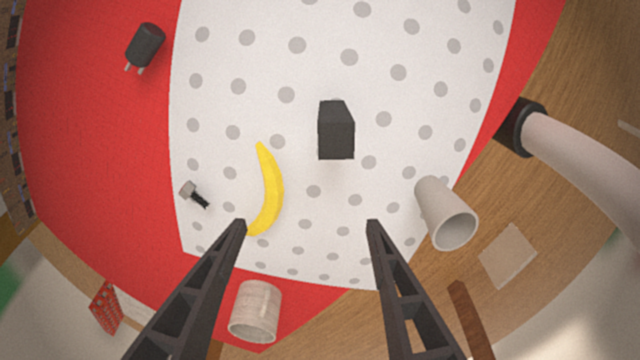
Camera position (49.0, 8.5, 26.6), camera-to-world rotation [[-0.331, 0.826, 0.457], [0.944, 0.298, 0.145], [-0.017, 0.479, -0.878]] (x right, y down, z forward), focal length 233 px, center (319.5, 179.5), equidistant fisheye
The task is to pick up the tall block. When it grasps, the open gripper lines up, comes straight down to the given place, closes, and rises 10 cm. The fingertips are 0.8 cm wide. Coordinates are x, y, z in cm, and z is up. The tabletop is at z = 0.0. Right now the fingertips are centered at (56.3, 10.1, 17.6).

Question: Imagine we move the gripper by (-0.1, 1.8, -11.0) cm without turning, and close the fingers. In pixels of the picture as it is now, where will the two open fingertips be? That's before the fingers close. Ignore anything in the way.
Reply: (299, 152) and (365, 152)

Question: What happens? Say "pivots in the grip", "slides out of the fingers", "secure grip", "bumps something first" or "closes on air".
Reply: closes on air

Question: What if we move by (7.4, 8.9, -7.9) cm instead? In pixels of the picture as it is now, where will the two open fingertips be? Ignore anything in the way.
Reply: (342, 250) and (399, 248)

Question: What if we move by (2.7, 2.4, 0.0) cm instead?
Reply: (279, 267) and (381, 266)
